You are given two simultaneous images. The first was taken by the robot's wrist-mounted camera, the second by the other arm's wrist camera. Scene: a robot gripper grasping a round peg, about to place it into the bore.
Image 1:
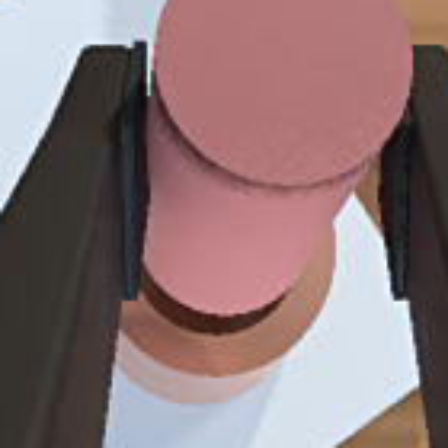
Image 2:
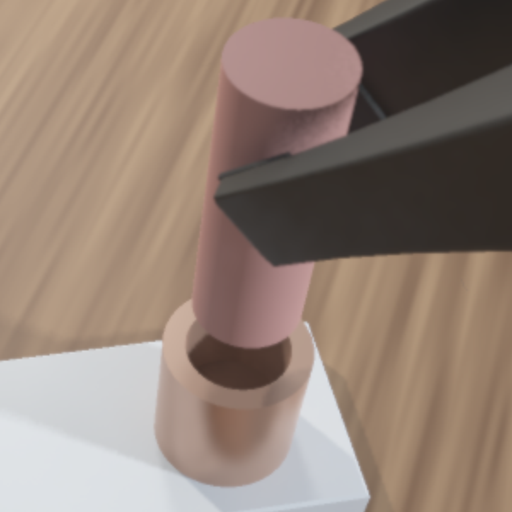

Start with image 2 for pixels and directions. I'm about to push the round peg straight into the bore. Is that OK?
Yes. It's lined up and straight, so slide it straight in.
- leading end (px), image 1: (225, 217)
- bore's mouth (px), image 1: (215, 241)
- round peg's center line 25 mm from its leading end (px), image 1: (246, 156)
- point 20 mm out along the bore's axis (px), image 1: (230, 201)
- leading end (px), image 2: (246, 304)
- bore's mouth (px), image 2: (238, 346)
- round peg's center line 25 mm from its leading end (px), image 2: (264, 209)
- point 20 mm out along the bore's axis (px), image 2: (251, 278)
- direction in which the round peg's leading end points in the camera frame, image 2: [-0.02, 0.57, 0.82]
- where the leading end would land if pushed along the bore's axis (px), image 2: (238, 346)
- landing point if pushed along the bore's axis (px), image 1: (215, 241)
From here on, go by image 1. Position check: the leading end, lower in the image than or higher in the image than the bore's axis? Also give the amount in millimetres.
0.0 mm
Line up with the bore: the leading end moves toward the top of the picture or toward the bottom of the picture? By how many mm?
0.0 mm
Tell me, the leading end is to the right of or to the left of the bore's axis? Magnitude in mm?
0.0 mm
